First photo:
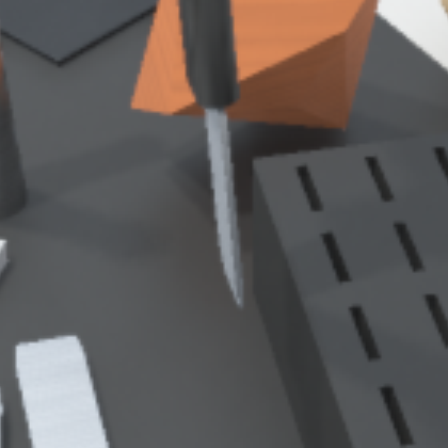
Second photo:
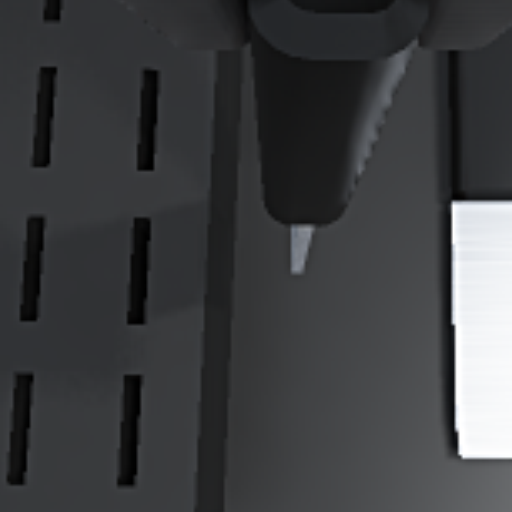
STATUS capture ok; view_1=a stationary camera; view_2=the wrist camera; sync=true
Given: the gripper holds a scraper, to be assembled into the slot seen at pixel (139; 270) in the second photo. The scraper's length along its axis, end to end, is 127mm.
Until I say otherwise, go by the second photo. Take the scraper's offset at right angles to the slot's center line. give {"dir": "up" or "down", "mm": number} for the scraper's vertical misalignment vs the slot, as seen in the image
{"dir": "up", "mm": 8}
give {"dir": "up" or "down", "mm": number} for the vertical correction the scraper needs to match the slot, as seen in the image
{"dir": "down", "mm": 8}
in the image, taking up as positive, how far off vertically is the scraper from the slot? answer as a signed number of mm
+8 mm
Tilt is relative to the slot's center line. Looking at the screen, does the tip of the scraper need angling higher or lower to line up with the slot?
Lower
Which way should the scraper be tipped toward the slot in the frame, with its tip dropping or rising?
dropping
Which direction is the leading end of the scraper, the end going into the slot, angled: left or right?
left
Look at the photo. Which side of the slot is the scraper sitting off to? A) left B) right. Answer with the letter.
B
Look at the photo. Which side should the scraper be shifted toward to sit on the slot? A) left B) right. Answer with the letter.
A
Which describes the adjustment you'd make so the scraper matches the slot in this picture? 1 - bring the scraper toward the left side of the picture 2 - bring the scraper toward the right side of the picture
1
